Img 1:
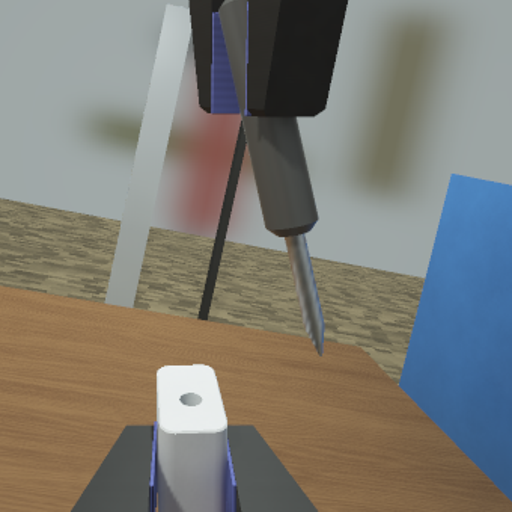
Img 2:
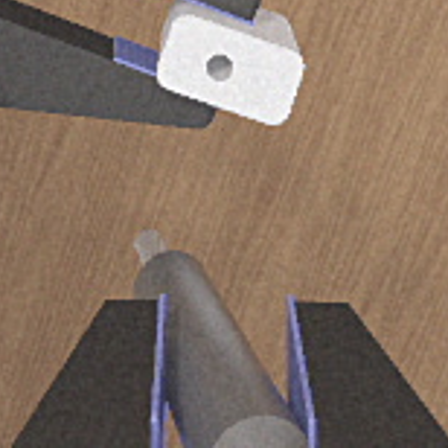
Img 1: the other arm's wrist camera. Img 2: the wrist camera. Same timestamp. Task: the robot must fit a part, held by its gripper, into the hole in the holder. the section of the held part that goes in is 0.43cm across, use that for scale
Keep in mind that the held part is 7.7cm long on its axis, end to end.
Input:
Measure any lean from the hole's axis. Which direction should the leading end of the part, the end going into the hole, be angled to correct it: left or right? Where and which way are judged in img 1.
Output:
left
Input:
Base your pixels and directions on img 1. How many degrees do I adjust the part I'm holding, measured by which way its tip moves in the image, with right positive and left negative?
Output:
-13.6°
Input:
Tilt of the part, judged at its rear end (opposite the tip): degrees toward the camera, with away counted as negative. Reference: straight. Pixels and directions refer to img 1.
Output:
-5.2°
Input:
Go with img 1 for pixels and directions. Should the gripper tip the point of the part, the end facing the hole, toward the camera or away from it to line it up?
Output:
Away from it
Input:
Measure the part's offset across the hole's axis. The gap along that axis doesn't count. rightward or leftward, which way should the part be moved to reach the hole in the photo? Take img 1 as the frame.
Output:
leftward
